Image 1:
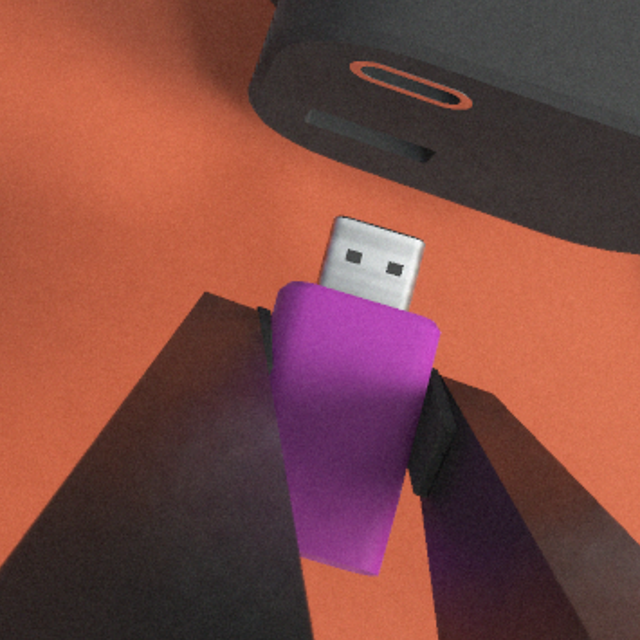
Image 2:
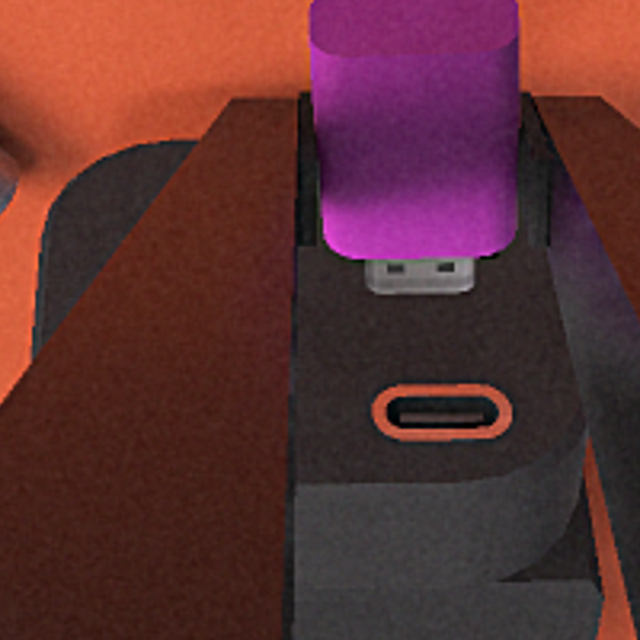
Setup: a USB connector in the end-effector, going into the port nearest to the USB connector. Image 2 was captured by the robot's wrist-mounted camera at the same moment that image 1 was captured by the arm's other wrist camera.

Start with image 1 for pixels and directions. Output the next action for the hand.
Swing the USB connector's back end 3.4° left, pivoting on its tip. Shift the USB connector 1.4 mm left and 3.7 mm toward the camera. Then guide it straight in.
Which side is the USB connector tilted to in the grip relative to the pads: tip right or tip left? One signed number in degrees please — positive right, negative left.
-2.9
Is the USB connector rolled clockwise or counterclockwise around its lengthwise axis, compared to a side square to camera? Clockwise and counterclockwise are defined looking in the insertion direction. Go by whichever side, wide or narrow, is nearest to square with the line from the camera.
clockwise
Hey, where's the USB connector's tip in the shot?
(380,229)
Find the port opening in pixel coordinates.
(410,84)
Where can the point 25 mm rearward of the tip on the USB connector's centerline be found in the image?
(307,510)
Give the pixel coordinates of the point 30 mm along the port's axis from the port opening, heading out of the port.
(301,416)
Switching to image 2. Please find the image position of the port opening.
(442,412)
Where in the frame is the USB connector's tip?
(420,281)
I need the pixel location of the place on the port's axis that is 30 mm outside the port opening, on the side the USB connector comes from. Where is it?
(460,153)
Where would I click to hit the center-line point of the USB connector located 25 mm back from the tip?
(414,56)
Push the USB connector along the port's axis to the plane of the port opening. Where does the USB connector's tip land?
(415,376)
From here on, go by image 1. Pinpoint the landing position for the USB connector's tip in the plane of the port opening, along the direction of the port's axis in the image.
(421,102)
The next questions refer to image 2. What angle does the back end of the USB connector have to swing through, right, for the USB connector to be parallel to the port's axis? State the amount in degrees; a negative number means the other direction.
2.8
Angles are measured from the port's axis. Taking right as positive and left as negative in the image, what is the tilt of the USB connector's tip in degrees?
2.8°
